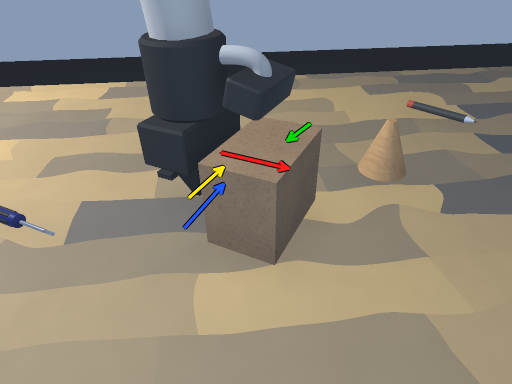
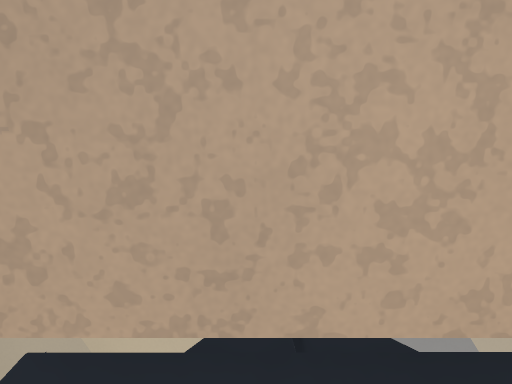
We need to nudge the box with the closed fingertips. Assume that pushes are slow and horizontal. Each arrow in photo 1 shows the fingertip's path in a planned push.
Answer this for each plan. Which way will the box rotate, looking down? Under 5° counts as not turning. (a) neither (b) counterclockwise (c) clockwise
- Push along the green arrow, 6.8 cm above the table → a
